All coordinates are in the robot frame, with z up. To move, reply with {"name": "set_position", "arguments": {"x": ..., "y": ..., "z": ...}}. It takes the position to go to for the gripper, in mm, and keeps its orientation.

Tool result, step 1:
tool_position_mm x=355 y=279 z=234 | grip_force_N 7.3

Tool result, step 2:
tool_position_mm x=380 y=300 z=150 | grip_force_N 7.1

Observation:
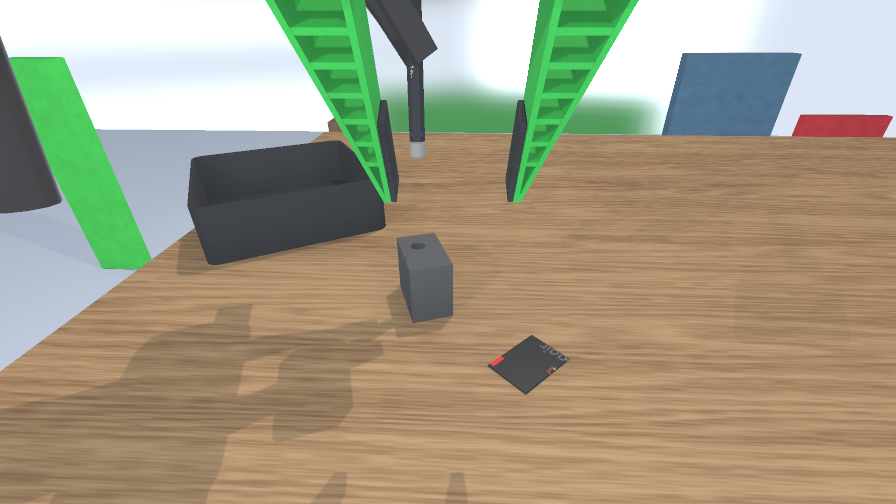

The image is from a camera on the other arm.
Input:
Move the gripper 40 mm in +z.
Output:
{"name": "set_position", "arguments": {"x": 380, "y": 300, "z": 190}}

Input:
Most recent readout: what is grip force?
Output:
7.1 N
